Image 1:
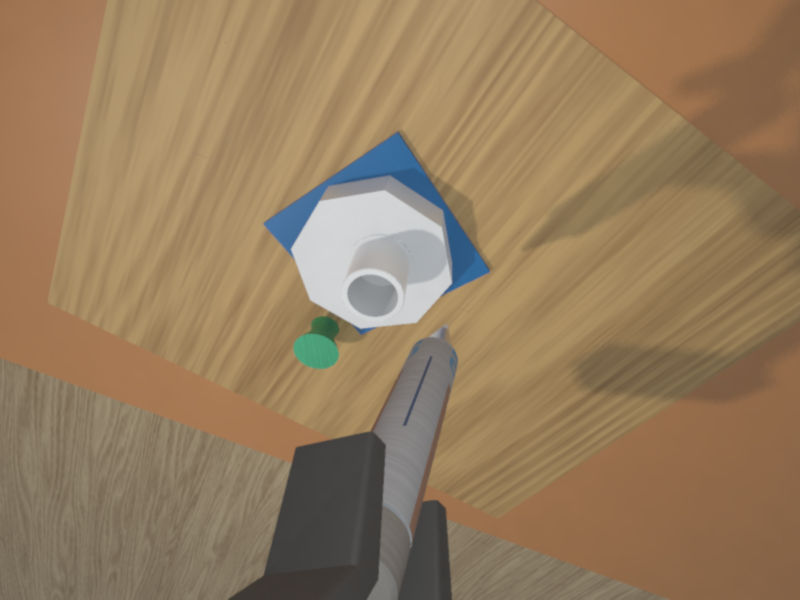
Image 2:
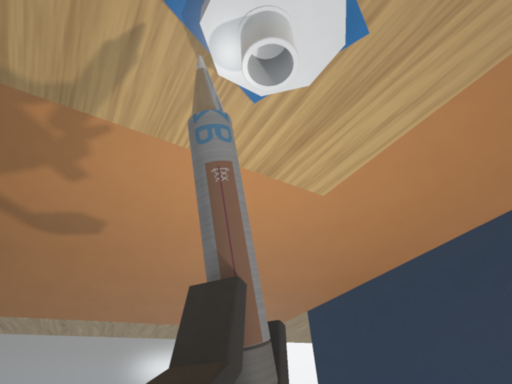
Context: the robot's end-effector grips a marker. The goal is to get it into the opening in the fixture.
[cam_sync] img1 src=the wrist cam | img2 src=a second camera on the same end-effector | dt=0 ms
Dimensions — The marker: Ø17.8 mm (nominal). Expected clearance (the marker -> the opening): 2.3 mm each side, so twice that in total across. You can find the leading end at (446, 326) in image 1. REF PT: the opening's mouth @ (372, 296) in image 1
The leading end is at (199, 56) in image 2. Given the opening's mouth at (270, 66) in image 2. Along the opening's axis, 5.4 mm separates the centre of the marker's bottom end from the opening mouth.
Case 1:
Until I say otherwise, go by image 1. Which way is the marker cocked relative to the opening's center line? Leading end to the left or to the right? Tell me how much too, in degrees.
9 degrees right
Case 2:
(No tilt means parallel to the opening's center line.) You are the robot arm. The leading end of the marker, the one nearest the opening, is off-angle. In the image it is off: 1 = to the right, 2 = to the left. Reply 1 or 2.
1
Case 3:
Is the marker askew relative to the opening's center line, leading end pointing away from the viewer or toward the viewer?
away
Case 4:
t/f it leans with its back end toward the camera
true
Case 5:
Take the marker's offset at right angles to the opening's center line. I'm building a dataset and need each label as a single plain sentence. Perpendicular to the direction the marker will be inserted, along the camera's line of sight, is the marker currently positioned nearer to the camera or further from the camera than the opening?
It is positioned further from the camera.
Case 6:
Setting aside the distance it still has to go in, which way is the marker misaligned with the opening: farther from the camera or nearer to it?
Farther
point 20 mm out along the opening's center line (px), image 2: (274, 91)
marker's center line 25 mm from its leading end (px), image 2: (206, 103)
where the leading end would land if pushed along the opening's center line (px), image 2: (200, 50)
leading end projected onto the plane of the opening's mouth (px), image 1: (446, 318)
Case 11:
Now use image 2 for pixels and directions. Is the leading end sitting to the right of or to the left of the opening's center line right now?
left
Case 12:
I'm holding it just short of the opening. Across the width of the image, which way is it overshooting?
To the left.
